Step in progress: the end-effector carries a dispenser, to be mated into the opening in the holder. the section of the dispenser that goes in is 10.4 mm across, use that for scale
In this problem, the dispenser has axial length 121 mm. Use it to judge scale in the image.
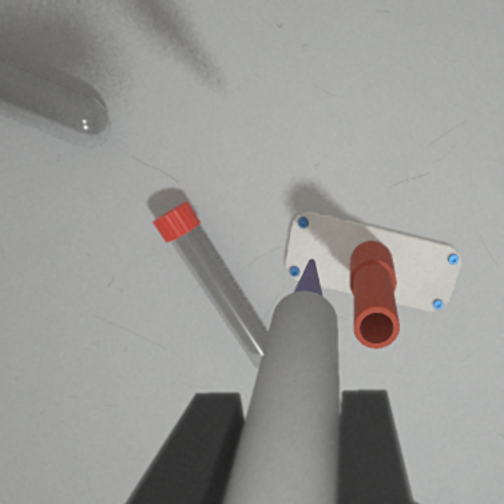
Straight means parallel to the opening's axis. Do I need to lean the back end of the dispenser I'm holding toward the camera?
No.
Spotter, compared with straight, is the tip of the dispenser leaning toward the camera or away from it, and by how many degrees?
Away from the camera, 3°
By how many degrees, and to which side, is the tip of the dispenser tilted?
2° to the left
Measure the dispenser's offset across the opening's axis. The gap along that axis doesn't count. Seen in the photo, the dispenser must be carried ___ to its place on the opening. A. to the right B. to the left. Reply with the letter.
A
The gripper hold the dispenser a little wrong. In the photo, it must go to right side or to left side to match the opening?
Right side
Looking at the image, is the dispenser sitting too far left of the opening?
Yes
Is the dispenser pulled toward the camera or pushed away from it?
pulled
